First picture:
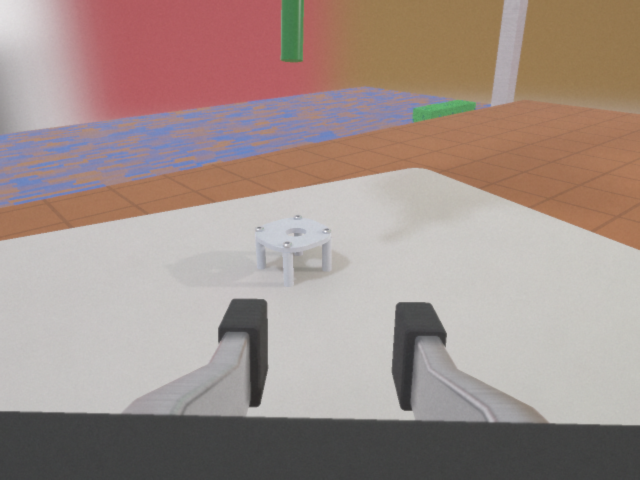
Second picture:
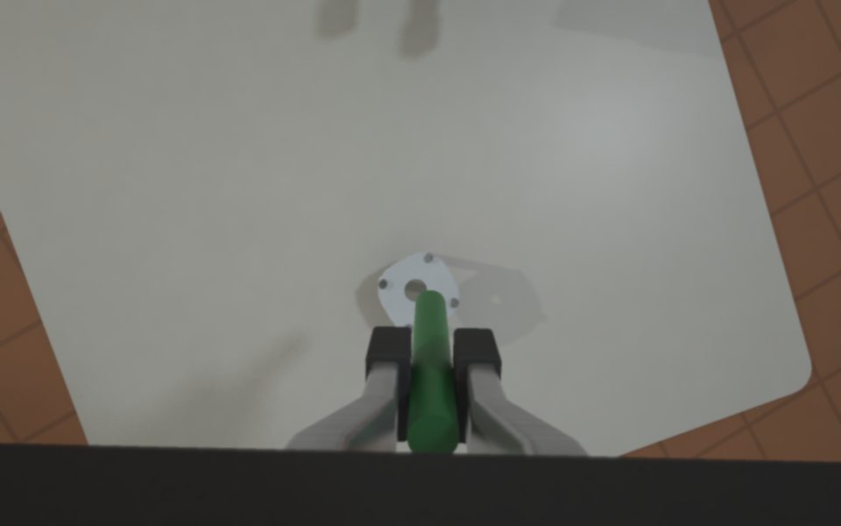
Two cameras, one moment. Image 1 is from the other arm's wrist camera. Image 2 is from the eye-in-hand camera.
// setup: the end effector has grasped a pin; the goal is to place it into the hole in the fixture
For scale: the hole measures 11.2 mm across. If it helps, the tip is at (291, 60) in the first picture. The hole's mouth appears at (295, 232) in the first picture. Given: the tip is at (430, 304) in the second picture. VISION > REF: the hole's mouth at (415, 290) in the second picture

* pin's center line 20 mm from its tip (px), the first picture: (292, 12)
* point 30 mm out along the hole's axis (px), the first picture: (294, 176)
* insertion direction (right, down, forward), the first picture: [0.01, 0.91, 0.41]
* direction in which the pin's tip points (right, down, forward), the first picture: [-0.03, 0.98, 0.19]
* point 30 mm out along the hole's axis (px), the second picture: (419, 297)
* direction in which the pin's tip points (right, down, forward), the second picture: [0.01, -0.27, 0.96]
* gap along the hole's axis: 84.5 mm
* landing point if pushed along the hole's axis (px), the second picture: (415, 283)
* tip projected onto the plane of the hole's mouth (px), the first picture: (297, 234)

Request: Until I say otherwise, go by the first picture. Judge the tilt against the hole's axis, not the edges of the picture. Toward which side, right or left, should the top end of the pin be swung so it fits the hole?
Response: left

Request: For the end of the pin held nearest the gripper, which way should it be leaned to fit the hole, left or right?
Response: left

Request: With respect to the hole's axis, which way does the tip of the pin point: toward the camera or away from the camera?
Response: toward

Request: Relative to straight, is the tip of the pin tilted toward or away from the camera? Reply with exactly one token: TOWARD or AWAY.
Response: TOWARD

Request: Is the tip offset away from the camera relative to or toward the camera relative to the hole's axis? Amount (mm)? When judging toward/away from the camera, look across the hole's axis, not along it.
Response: toward, 3.4 mm

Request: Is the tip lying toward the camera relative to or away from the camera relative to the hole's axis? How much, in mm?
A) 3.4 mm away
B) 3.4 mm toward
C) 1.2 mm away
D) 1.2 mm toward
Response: B
